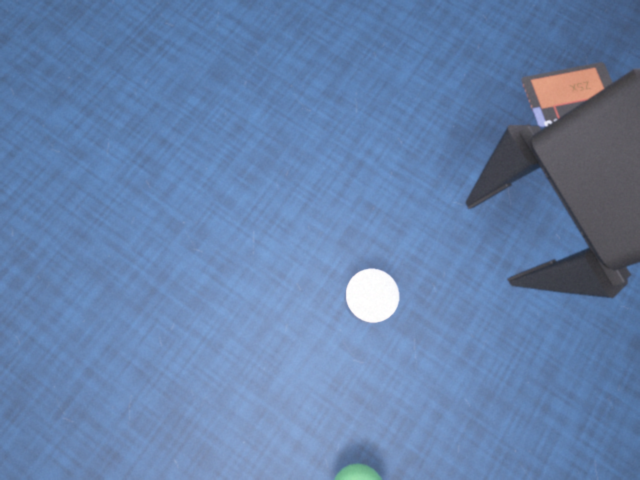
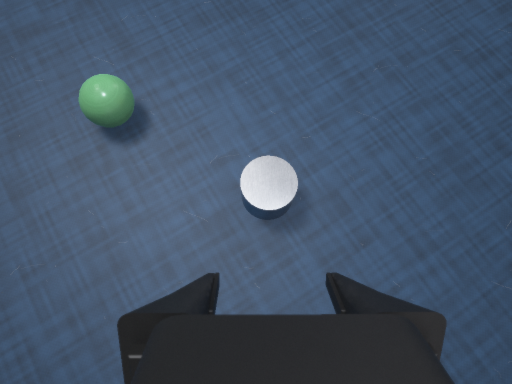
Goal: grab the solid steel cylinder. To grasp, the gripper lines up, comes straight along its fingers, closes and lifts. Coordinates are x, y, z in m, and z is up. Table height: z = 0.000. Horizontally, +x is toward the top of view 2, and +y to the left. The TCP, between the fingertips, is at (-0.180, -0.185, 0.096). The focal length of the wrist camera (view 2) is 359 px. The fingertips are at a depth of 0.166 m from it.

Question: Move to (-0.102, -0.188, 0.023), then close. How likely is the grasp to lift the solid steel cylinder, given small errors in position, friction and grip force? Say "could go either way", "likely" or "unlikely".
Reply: likely
